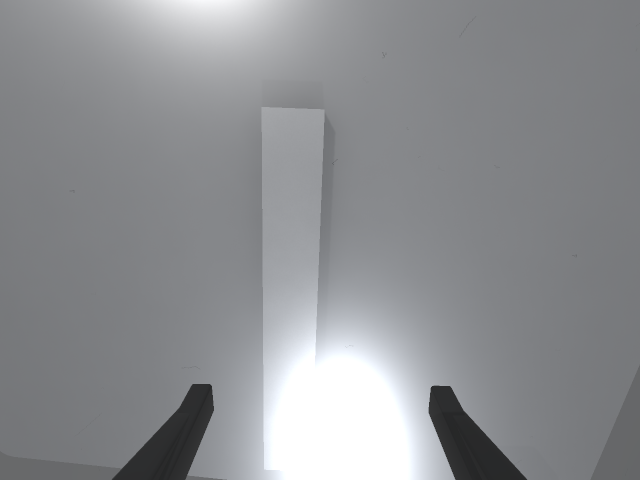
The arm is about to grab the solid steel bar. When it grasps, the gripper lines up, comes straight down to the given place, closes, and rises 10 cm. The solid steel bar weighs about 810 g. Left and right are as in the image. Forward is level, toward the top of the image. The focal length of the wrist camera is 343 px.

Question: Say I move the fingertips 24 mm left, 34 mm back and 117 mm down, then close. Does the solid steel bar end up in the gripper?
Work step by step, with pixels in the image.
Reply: Open fingertips: (236, 313) and (331, 313)
Their height above the table: 4 mm
Way in: clear.
The fingers overlap it by 9 mm from their tips.
Width at the pads: 32 mm
Once gripped, the pads press on it head-on.
Weight: about 810 g
Center of mass: (290, 311), 3 mm horizontally from the middle of where it's gripped
The pads can hold that.
Answer: Yes
